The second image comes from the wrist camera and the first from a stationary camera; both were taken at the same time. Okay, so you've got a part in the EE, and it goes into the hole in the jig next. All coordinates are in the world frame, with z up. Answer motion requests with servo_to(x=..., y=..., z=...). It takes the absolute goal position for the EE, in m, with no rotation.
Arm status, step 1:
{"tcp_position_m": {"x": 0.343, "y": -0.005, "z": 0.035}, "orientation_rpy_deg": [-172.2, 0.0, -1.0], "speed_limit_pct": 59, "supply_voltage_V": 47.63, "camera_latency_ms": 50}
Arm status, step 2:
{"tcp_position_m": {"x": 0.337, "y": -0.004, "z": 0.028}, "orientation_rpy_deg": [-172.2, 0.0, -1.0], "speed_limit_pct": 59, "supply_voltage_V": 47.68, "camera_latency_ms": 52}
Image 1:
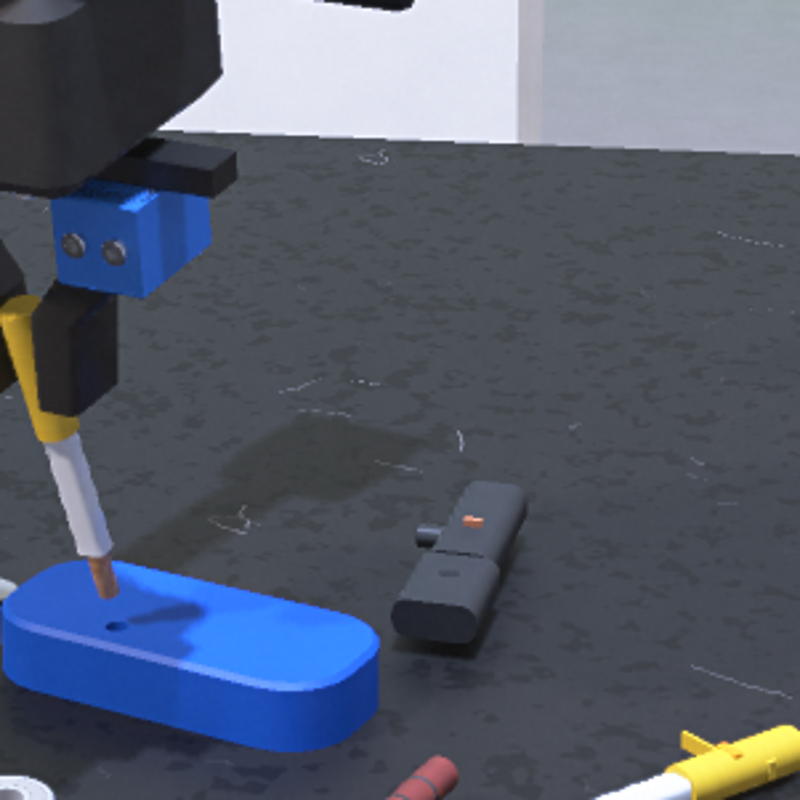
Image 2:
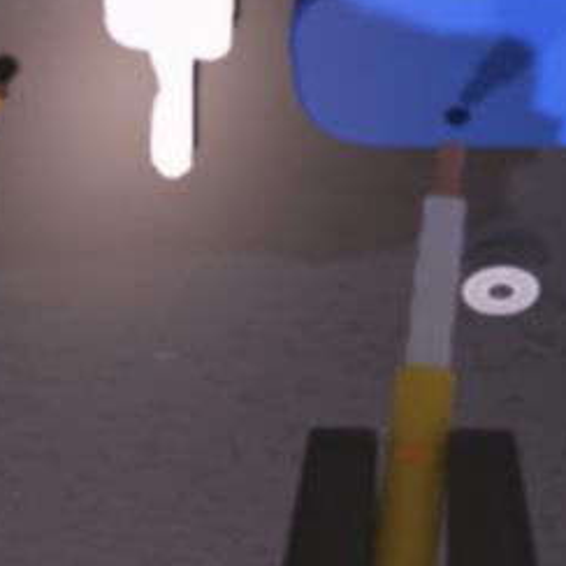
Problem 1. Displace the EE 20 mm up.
servo_to(x=0.337, y=-0.004, z=0.048)
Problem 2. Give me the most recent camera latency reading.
52 ms
